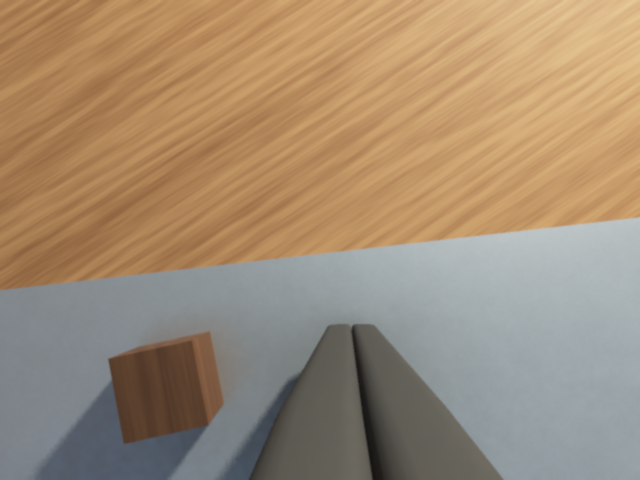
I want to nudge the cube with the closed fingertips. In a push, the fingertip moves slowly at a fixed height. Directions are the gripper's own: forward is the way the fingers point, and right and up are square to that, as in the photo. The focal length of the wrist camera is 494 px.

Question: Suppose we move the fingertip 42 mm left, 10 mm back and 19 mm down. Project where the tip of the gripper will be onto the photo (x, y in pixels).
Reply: (201, 408)

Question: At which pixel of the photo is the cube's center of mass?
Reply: (170, 382)

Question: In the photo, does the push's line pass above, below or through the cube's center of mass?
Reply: Below it

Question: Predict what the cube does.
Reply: It slides, and turns clockwise by about 50° (seen from above).
